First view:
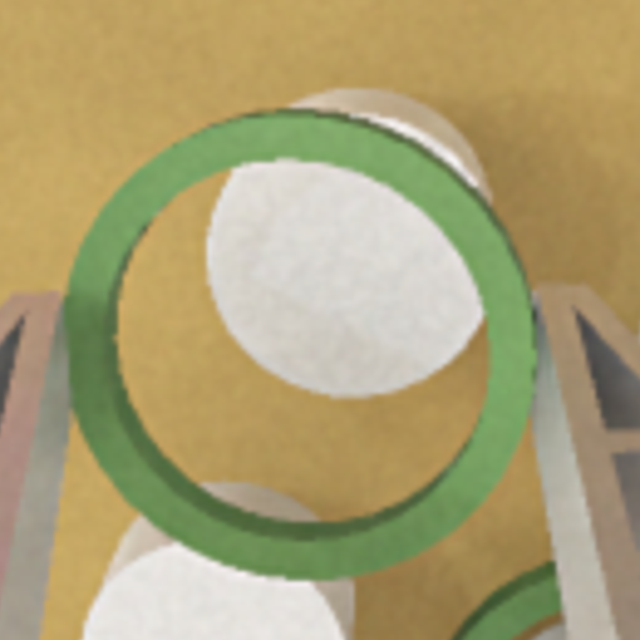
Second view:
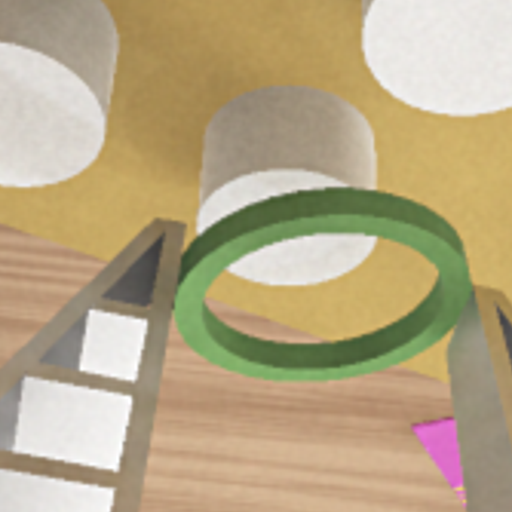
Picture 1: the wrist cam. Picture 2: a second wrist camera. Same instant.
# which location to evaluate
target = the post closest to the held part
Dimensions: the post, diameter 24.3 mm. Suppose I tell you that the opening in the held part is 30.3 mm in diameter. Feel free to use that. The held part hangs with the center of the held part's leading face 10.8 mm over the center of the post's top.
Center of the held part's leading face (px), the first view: (301, 342)
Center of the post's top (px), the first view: (351, 258)
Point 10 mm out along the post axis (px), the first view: (345, 287)
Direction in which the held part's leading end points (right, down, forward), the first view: [0.20, -0.26, 0.94]
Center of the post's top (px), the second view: (287, 231)
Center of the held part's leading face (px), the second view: (320, 280)
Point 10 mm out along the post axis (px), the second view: (286, 290)
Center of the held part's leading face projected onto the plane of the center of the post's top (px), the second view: (319, 215)
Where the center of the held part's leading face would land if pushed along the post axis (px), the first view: (310, 307)

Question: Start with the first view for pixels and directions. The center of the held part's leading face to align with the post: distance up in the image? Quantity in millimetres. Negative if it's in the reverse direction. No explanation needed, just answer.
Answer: 4

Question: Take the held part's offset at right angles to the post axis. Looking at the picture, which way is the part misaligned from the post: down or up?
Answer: Down

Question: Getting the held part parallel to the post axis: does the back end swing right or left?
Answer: Right

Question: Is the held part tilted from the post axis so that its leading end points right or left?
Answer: Right

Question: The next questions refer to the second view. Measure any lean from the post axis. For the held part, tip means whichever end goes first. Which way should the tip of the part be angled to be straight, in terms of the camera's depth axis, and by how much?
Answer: Away from the camera, 2.4°
